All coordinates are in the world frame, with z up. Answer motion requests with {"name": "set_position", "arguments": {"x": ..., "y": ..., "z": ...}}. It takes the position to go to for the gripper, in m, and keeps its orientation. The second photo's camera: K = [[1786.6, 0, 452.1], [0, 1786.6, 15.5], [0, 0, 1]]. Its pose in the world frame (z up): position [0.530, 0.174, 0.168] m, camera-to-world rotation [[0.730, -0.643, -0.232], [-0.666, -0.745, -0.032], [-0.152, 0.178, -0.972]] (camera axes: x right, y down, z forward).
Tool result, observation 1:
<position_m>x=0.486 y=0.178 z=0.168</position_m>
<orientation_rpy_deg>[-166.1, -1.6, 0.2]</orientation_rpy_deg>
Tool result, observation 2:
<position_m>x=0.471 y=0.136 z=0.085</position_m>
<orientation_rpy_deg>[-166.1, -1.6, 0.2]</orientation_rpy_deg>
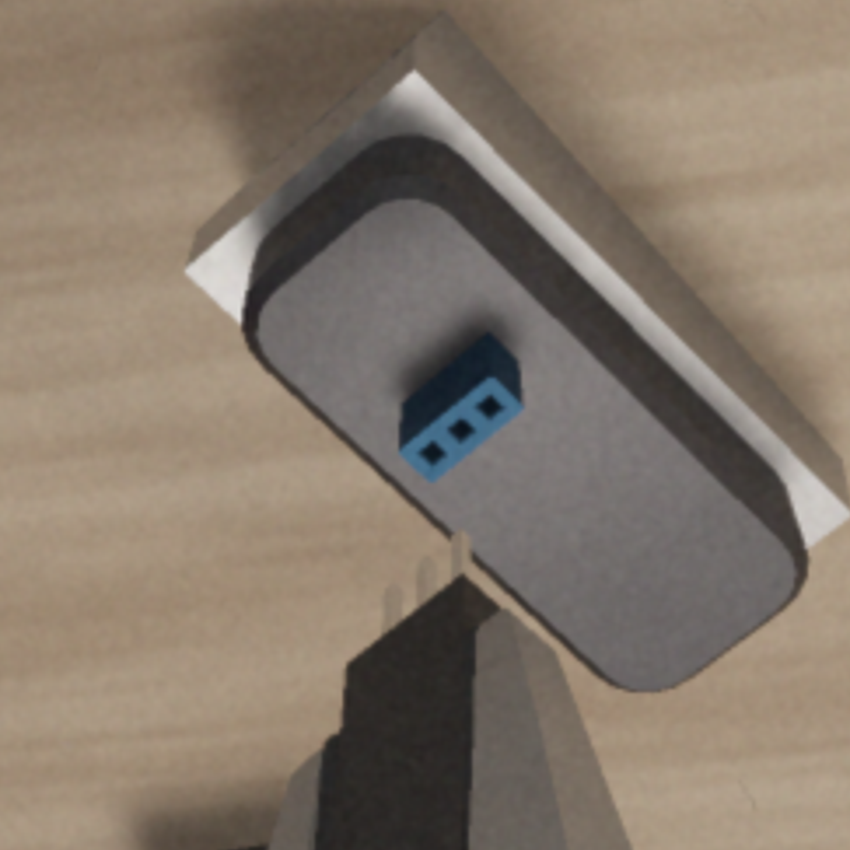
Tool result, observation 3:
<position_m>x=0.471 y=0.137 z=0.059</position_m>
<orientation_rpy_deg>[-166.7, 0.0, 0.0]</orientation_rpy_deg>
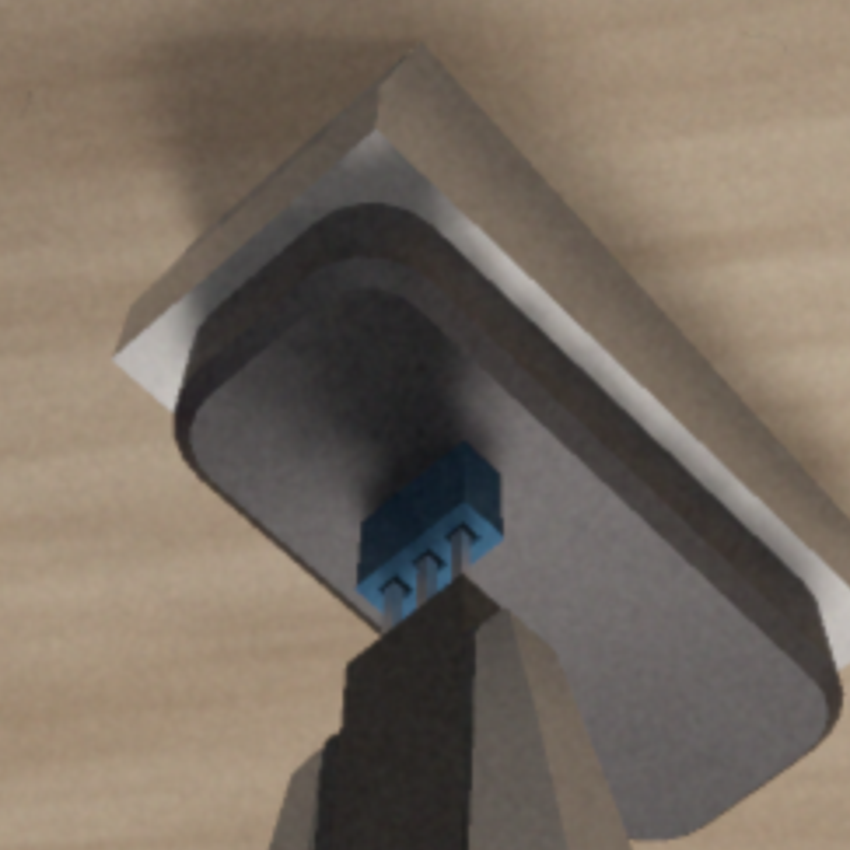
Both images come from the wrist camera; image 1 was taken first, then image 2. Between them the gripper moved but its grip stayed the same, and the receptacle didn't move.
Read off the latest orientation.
[-166.7, 0.0, 0.0]
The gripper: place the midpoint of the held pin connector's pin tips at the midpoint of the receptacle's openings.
{"name": "set_position", "arguments": {"x": 0.471, "y": 0.137, "z": 0.059}}
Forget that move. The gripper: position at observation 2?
x=0.471 y=0.136 z=0.085
